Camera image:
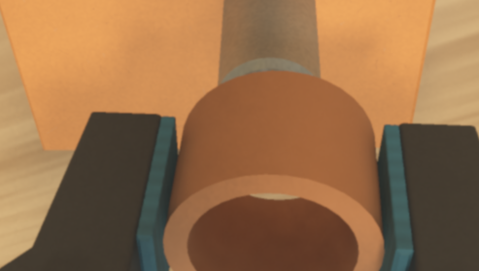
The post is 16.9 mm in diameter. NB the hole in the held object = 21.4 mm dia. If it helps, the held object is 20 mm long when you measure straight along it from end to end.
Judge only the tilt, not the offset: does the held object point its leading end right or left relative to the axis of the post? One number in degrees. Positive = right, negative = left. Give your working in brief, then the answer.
Leading end at [276, 147]
10 mm back along its center line: [274, 198]
If it were straight, that would be at [277, 199]
The difference has a component of 2.9 px left
At about 7.52 px/mm, that's 2.9 / 7.52 = 0.4 mm
Its tail end leans asin(0.4 / 10) = 2° that way, so its leading end points right
So: 2
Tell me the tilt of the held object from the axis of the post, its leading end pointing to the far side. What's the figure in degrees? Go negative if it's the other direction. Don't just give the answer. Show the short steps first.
Leading end at [276, 147]
10 mm back along its center line: [274, 198]
If it were straight, that would be at [277, 199]
The difference has a component of 1.6 px to the near side
At about 5.02 px/mm, that's 1.6 / 5.02 = 0.3 mm
Its tail end leans asin(0.3 / 10) = 2° that way, so its leading end points to the far side
So: 2
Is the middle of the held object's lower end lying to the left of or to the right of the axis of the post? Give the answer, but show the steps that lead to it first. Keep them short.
Leading end at [276, 147], post at [269, 105]
Gap along the axis ≈ 14.2 mm
Pushed straight on, it lands at [276, 84]
Its miss has a component of 7.5 px right
Scale that way ≈ 6.39 px/mm
Offset = 7.5 / 6.39 = 1.2 mm
So: right
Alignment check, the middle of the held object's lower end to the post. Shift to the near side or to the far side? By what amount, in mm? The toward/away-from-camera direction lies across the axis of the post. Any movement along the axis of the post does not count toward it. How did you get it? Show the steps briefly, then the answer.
Leading end at [276, 147], post at [269, 105]
Gap along the axis ≈ 14.2 mm
Pushed straight on, it lands at [276, 84]
Its miss has a component of 20.9 px to the near side
Scale that way ≈ 4.92 px/mm
Offset = 20.9 / 4.92 = 4.2 mm
So: 4.2 mm to the far side
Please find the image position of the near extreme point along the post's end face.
[268, 68]
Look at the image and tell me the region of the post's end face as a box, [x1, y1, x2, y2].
[223, 68, 315, 138]
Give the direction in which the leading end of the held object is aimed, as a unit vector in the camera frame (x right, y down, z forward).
[0.11, -0.73, 0.68]
